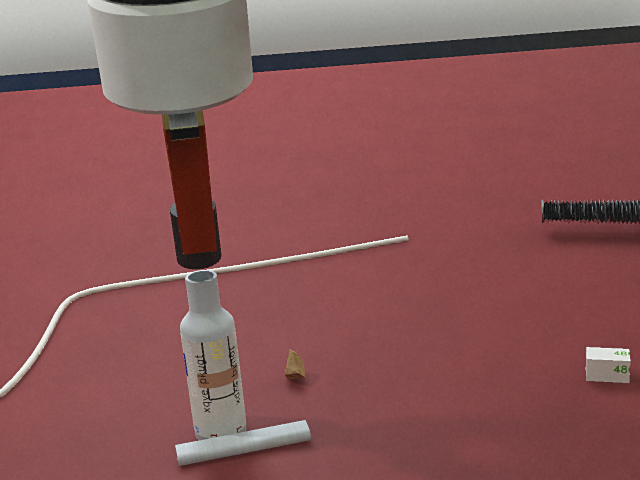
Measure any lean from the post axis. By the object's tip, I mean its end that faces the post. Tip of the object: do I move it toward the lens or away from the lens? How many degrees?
Toward the lens, 9°

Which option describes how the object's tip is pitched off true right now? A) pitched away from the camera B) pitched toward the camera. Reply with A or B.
A
